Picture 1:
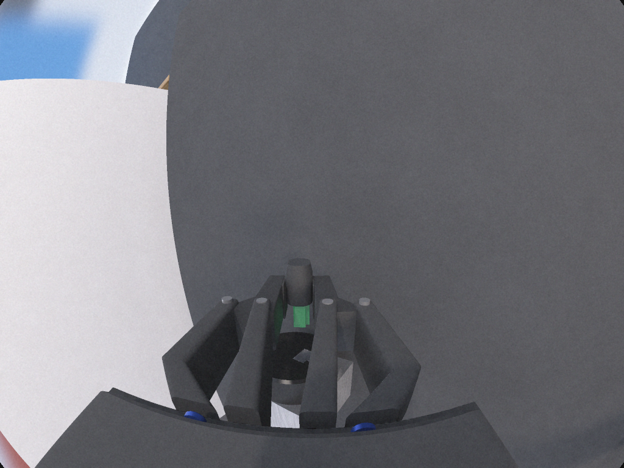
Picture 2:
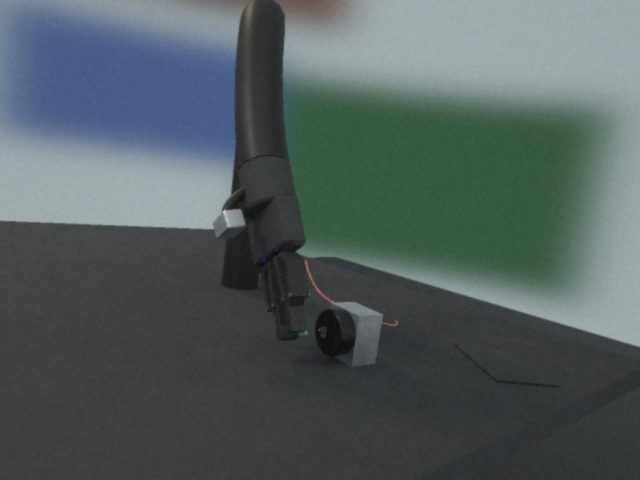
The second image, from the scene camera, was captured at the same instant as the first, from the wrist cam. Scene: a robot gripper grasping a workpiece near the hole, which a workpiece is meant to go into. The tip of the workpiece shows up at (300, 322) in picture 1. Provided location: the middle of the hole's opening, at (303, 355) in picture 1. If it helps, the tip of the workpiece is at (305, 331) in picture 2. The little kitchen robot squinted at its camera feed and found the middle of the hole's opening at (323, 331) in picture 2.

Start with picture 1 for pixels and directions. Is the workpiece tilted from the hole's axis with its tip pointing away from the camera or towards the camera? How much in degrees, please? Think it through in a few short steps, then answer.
If it were straight, the workpiece would be seen about 60° from end-on
It's seen about 59° from end-on
Its rear end leans 60 - 59 = 1° towards the camera, so its tip points away from the camera
Answer: 1° away
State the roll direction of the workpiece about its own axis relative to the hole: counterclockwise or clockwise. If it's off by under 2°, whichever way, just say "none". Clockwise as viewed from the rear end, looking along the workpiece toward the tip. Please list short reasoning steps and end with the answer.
Across its tip, its midline runs from (292, 322) to (307, 322)
Matched to the hole, that would run from (294, 320) to (306, 324)
So it's rolled about 33° counterclockwise
Answer: Counterclockwise
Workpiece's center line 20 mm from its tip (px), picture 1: (299, 292)
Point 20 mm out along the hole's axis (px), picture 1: (302, 330)
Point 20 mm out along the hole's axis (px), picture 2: (310, 332)
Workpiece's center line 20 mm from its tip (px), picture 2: (291, 332)
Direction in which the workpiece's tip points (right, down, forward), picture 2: [0.83, 0.04, 0.56]
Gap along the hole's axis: 26.8 mm
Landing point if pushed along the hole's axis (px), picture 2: (323, 330)
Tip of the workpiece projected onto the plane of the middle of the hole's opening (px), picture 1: (301, 357)
